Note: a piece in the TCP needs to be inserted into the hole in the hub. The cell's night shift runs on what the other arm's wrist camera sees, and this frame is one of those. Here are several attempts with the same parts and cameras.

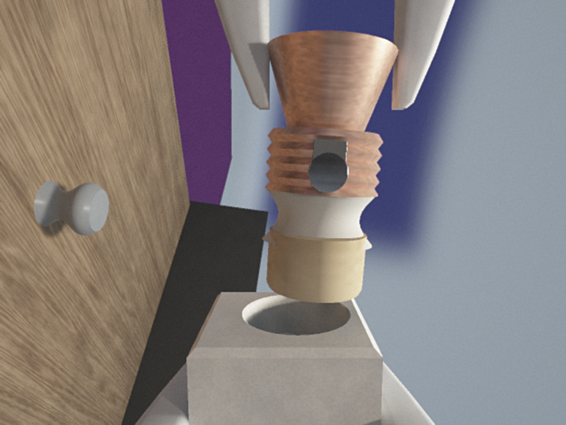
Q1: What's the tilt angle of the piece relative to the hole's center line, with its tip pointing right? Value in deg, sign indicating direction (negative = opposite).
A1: -4

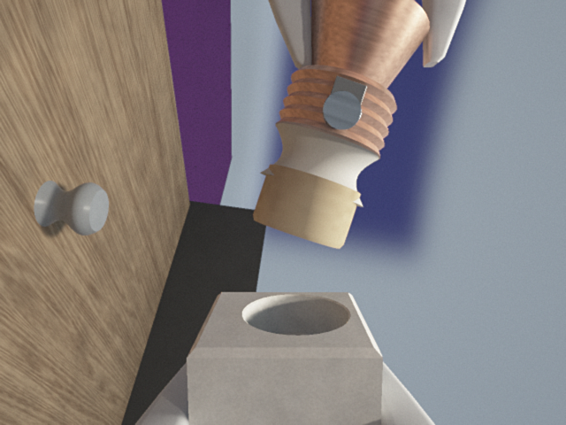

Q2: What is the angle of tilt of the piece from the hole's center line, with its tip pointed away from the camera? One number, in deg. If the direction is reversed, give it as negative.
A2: -7

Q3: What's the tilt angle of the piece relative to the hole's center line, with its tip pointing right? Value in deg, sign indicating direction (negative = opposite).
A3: -18

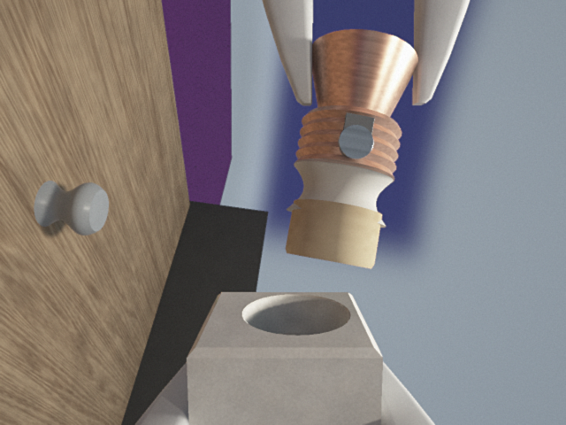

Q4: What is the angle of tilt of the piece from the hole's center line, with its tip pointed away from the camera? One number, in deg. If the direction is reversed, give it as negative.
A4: -14

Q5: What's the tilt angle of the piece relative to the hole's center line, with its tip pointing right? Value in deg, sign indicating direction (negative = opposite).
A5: -9

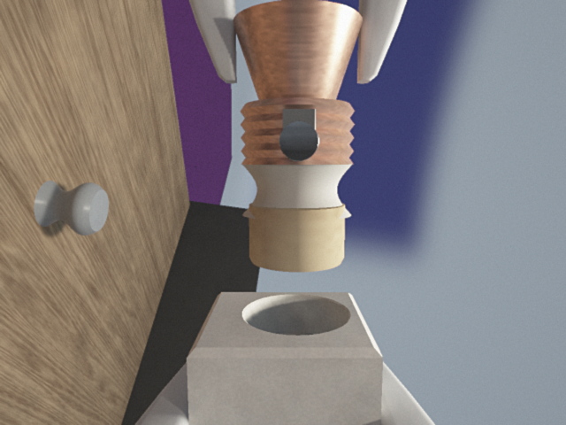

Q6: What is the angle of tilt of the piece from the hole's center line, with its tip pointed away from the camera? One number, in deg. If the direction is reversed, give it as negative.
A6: 0

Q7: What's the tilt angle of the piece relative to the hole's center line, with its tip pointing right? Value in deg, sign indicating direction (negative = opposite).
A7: 0

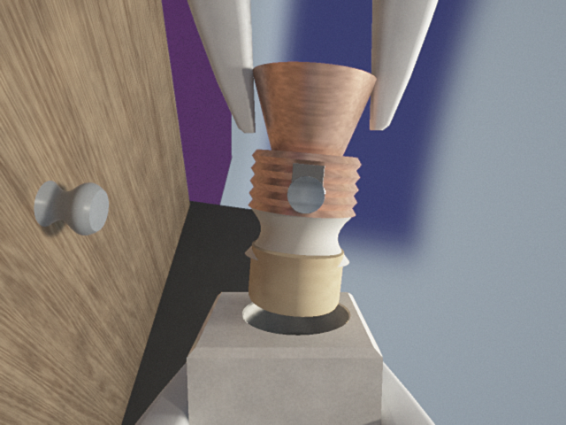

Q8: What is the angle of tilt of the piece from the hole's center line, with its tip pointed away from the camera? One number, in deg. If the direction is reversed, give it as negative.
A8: 0

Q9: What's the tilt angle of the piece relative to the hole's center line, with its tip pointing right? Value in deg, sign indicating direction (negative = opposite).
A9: -5

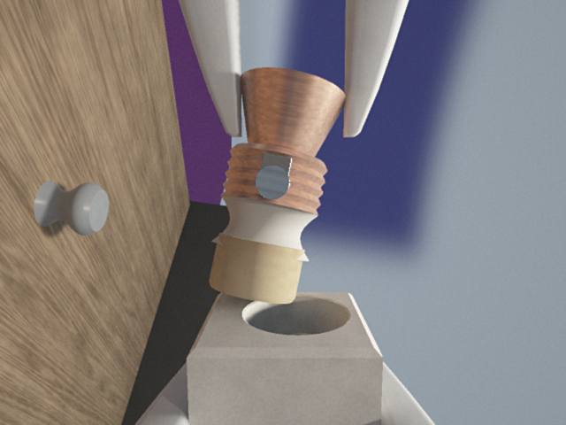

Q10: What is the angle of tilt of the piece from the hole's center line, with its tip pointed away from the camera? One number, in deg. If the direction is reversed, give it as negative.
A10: -10

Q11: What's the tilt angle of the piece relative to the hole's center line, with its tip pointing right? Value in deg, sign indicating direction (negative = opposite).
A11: -12
